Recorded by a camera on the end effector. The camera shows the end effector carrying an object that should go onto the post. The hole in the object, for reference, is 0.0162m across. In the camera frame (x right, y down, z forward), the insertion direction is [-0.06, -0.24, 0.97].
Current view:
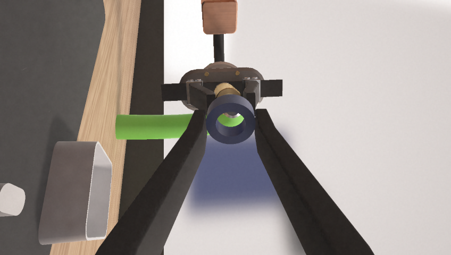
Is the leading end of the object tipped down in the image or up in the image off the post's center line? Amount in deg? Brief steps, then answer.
Leading end at (230, 115)
10 mm back along its center line: (230, 124)
If it were straight, that would be at (232, 118)
The difference has a component of 6.2 px down in the image
At about 1.81 px/mm, that's 6.2 / 1.81 = 3.4 mm
Its rear end leans asin(3.4 / 10) = 20° that way, so its leading end points up in the image
Answer: Up, 20°
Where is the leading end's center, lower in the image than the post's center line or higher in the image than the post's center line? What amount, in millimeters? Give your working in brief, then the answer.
Leading end at (230, 115), post at (232, 108)
Gap along the axis ≈ 13.4 mm
Pushed straight on, it lands at (228, 110)
Its miss has a component of 2.5 px down in the image
Scale that way ≈ 1.57 px/mm
Offset = 2.5 / 1.57 = 1.6 mm
Answer: Lower, 1.6 mm
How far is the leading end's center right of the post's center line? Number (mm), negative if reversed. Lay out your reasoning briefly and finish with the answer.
Leading end at (230, 115), post at (232, 108)
Gap along the axis ≈ 13.4 mm
Pushed straight on, it lands at (228, 110)
Its miss has a component of 4.0 px left
Scale that way ≈ 1.59 px/mm
Offset = 4.0 / 1.59 = 2.5 mm
Answer: -2.5
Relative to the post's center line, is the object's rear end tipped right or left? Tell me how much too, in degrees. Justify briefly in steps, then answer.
Leading end at (230, 115)
10 mm back along its center line: (230, 124)
If it were straight, that would be at (232, 118)
The difference has a component of 1.2 px left
At about 1.85 px/mm, that's 1.2 / 1.85 = 0.6 mm
Its rear end leans asin(0.6 / 10) = 3° that way, so its leading end points right
Answer: Left, 3°
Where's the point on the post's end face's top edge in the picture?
(232, 101)
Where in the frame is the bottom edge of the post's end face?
(232, 115)
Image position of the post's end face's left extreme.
(225, 108)
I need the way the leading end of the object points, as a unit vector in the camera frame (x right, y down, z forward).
[0.01, -0.56, 0.83]
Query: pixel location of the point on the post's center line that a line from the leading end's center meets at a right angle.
(234, 112)
